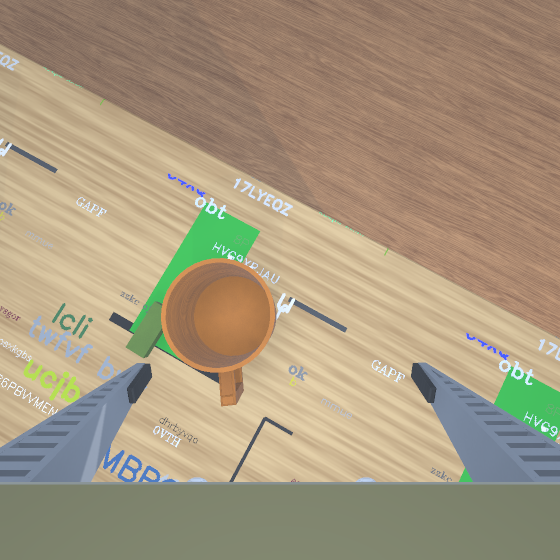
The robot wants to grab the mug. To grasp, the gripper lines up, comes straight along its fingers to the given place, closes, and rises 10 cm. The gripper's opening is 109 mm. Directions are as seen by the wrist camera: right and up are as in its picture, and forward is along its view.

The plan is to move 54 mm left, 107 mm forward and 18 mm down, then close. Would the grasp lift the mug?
No.

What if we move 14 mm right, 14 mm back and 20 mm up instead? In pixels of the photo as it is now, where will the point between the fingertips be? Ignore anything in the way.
[317, 328]

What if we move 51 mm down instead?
[281, 491]
